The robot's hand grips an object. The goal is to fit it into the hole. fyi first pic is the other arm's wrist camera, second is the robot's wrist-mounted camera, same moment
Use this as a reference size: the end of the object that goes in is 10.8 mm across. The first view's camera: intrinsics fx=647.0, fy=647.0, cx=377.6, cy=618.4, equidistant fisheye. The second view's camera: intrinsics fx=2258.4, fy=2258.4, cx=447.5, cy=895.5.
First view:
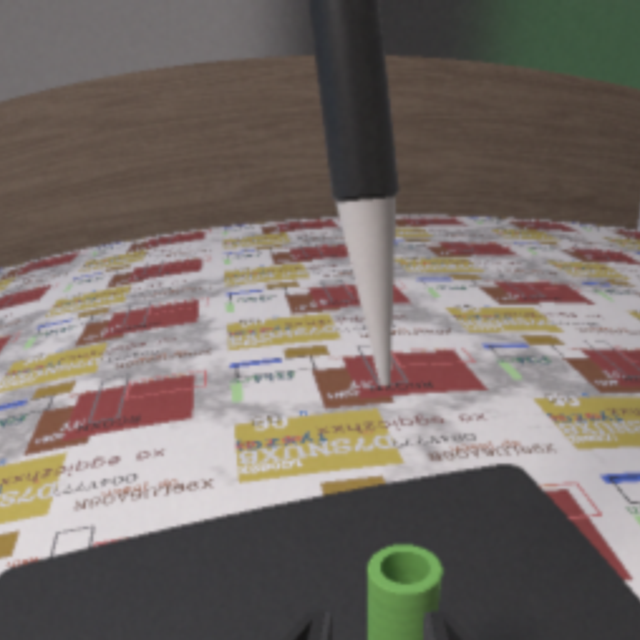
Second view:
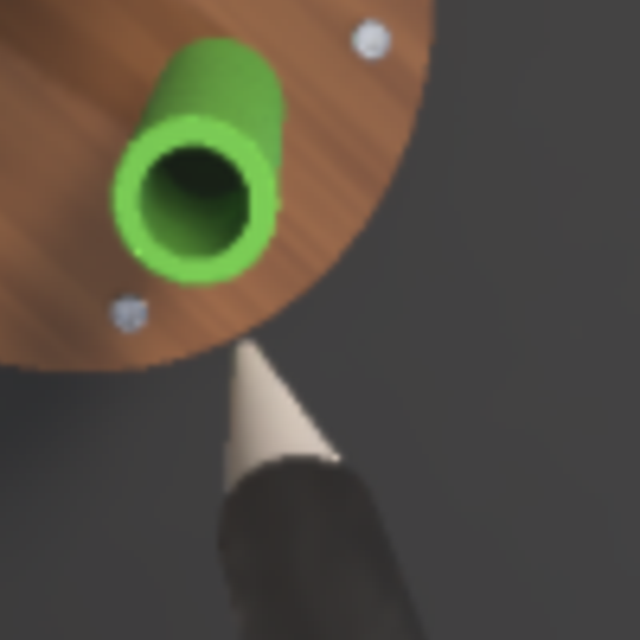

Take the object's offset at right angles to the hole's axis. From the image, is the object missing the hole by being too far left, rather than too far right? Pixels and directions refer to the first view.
Yes

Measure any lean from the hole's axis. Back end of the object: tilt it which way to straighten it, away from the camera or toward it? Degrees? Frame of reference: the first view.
Toward the camera, 7°

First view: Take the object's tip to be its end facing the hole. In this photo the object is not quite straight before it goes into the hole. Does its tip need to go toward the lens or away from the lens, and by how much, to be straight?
Away from the lens, 7°

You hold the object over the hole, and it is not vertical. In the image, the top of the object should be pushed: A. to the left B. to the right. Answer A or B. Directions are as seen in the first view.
B

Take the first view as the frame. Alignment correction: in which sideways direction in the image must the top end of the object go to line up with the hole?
Right

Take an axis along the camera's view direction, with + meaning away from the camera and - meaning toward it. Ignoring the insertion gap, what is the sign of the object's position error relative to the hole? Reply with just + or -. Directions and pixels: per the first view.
+
